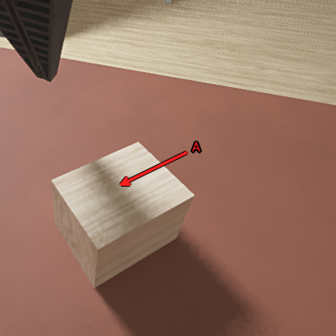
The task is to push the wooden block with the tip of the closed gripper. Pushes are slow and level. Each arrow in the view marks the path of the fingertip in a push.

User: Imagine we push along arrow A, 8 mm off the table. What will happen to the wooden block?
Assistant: It slides, and turns counterclockwise by about 30° (seen from above).
